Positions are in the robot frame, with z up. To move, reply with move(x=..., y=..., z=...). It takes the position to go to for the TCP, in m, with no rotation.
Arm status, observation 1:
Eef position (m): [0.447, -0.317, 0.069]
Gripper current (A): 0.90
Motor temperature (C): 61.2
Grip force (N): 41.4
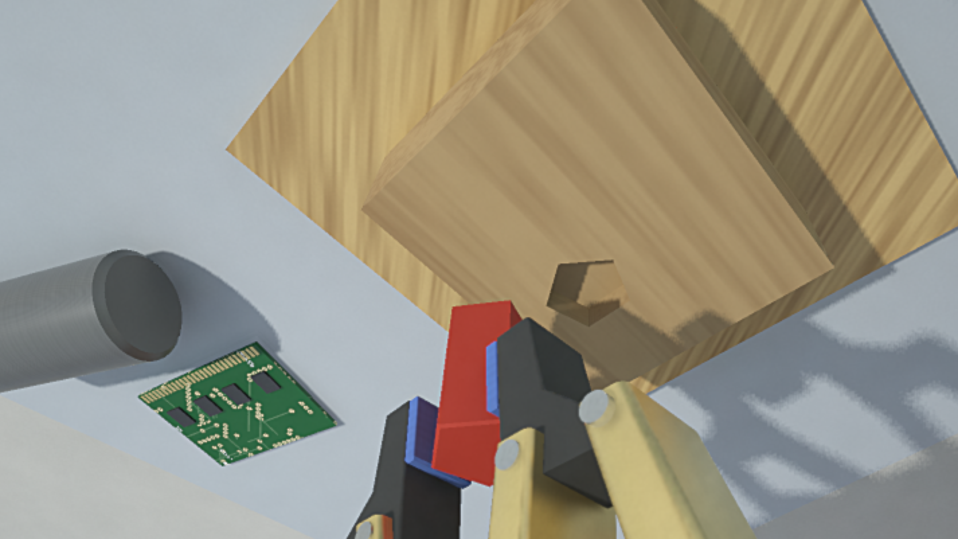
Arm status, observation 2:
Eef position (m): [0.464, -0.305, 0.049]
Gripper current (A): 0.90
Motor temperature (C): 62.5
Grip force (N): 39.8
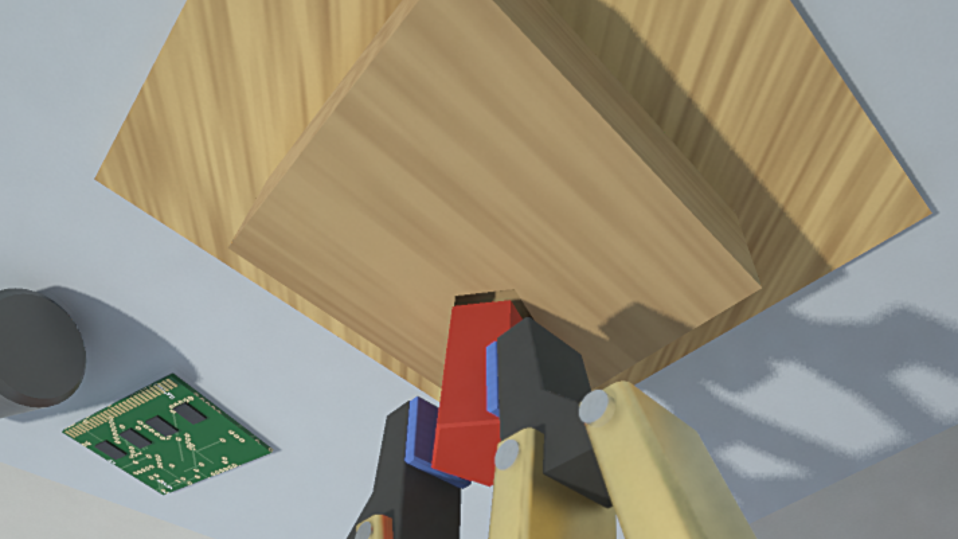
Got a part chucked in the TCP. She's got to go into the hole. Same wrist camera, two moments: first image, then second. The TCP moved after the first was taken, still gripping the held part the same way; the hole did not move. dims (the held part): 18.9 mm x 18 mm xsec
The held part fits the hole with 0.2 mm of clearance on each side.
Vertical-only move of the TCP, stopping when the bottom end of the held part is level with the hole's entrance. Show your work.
Now at [0.464, -0.305, 0.049]
Move by [0.000, 0.000, -0.002]
x: 0.464 + 0.000 = 0.464
y: -0.305 + 0.000 = -0.305
z: 0.049 - 0.002 = 0.047
So: move(x=0.464, y=-0.305, z=0.047)
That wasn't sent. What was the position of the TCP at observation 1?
[0.447, -0.317, 0.069]
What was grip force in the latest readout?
39.8 N
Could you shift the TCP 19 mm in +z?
move(x=0.464, y=-0.305, z=0.068)
